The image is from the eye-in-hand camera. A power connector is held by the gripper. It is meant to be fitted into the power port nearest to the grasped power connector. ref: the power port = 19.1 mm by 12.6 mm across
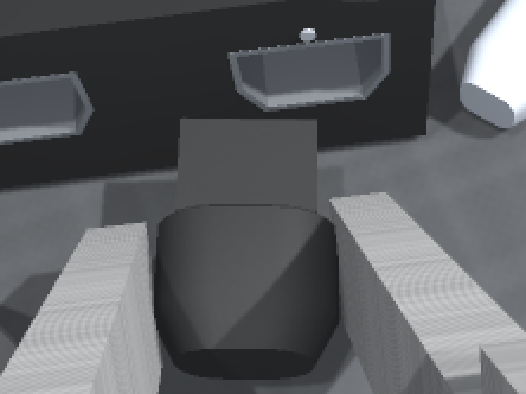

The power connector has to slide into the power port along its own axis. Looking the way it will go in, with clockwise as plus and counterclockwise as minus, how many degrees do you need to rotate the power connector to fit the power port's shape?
-3.9°

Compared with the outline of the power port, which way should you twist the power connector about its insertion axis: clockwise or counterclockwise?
Twist it counterclockwise.

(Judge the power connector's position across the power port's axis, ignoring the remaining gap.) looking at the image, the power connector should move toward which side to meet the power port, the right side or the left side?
the right side

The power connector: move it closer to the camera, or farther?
Closer

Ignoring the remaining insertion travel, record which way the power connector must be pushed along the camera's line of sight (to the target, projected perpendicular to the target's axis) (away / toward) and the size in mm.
Toward, 8.9 mm

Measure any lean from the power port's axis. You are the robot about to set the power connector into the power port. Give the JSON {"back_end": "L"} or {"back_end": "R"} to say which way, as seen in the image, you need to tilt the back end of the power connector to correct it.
{"back_end": "R"}

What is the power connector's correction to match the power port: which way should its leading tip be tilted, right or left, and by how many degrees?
Left, 6.6 degrees
